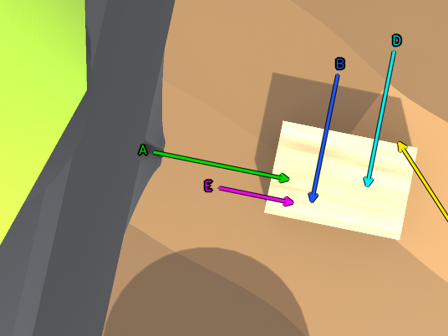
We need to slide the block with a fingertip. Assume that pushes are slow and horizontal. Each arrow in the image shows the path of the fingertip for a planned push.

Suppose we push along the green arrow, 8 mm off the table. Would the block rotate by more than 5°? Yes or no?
No
